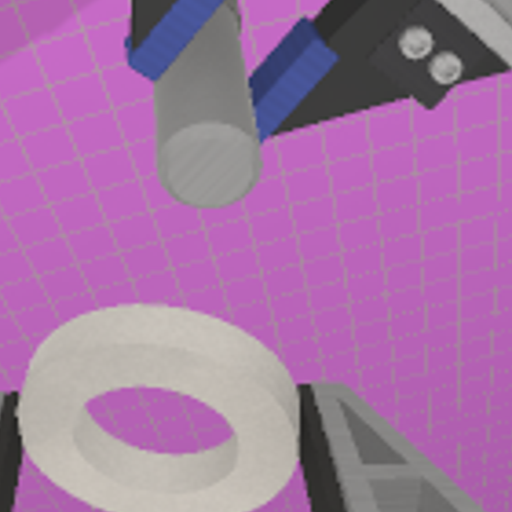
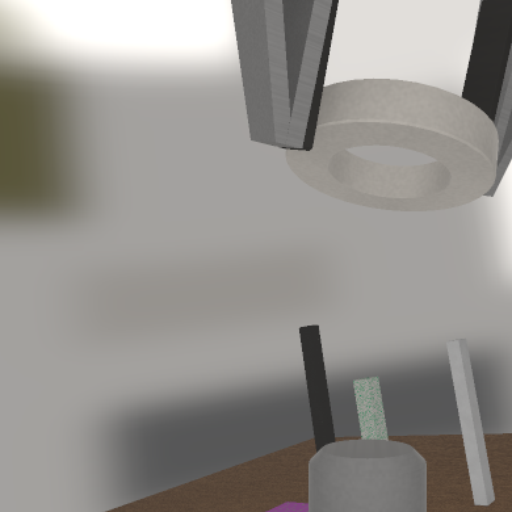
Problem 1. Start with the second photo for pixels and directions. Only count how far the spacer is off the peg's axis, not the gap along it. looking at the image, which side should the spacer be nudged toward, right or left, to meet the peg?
left

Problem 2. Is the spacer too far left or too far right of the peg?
right

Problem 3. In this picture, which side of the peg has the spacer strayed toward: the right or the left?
It has strayed toward the right.

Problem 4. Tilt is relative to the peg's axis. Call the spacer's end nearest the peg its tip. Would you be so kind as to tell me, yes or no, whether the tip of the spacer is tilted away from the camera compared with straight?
No

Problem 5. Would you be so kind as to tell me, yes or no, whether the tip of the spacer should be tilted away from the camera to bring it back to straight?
Yes

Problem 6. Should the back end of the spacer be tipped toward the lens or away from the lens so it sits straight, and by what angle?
Toward the lens, 6.5°

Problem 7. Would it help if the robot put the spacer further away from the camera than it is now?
No

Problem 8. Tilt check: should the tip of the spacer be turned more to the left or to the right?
right
